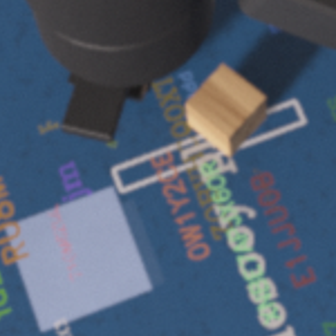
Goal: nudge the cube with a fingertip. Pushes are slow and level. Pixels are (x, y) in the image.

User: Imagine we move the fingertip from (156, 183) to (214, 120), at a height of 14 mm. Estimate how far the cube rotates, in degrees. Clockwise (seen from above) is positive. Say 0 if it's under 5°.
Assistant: 0
